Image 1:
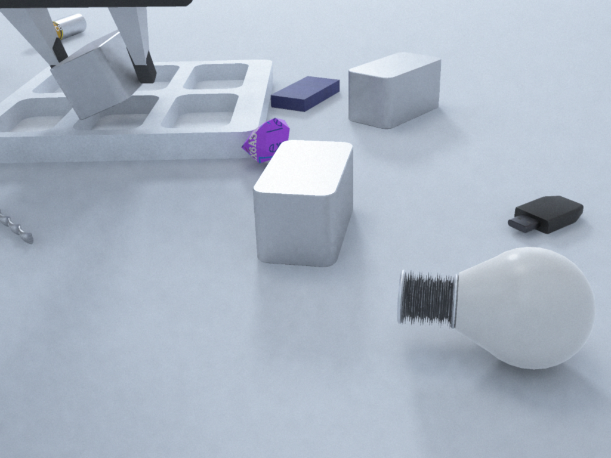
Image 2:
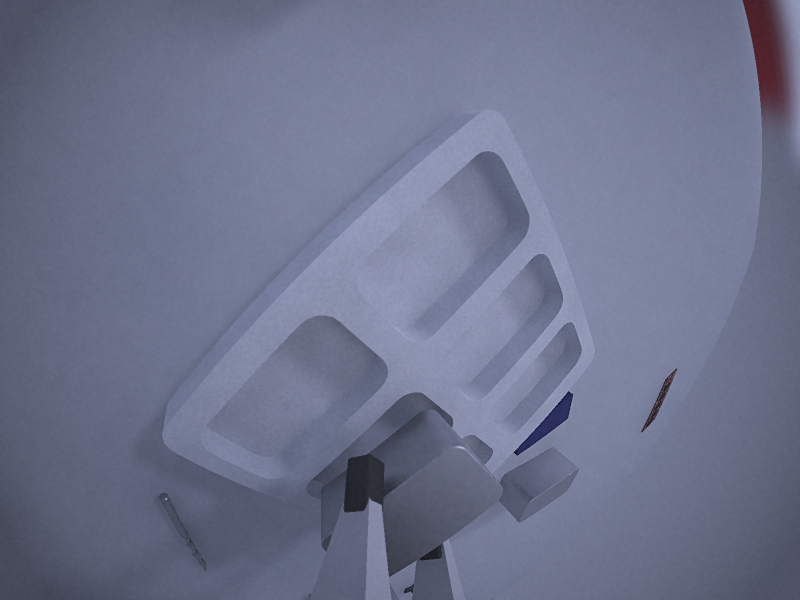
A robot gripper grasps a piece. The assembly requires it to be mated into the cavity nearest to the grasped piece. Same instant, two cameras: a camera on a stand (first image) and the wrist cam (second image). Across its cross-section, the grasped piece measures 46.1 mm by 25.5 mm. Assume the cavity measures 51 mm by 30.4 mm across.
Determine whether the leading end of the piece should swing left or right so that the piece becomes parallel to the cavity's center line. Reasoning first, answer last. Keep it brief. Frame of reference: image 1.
Leading end at (119, 94)
20 mm back along its center line: (96, 54)
If it were straight, that would be at (112, 50)
The difference has a component of 17.1 px left
At about 2.33 px/mm, that's 17.1 / 2.33 = 7.3 mm
Its tail end leans asin(7.3 / 20) = 21° that way, so its leading end points right
=> Left
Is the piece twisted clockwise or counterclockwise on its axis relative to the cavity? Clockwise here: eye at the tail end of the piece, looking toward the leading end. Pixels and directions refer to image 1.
Clockwise
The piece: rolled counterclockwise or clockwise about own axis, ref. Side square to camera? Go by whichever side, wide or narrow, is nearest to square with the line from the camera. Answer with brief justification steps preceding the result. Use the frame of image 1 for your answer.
Across its leading end, its midline runs from (96, 105) to (143, 84)
Square to the camera, that would run from (94, 108) to (144, 81)
So it's rolled about 26° clockwise
=> Clockwise
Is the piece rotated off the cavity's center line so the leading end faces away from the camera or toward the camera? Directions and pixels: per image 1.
Toward
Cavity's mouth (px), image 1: (118, 111)
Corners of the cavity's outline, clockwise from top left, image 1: (100, 96), (161, 94), (139, 129), (68, 130)
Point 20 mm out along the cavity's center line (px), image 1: (111, 68)
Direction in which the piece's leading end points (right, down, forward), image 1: [0.41, 0.82, 0.40]
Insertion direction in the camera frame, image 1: [0.03, 0.89, 0.45]
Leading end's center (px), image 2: (396, 475)
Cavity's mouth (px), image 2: (382, 459)
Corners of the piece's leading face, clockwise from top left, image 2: (315, 491), (429, 403), (474, 452), (368, 532)
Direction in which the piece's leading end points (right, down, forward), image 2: [-0.20, -0.06, 0.98]
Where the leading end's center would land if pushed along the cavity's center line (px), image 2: (386, 459)
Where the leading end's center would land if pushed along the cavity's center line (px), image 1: (121, 111)
